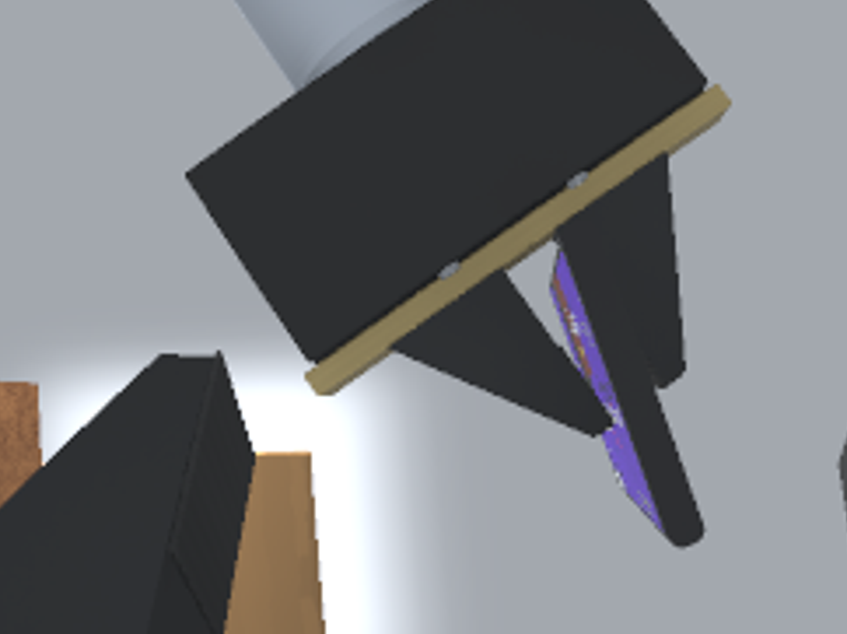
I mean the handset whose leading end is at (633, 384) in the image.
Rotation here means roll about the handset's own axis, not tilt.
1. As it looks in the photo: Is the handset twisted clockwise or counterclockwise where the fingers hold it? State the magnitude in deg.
Clockwise, 16°
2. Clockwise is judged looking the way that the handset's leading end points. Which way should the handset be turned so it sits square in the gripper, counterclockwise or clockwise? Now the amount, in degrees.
Clockwise, 16°
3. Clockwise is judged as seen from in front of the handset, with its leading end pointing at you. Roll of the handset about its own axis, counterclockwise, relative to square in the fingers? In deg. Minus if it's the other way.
-16
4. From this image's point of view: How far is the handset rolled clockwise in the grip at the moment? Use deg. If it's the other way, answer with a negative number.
16
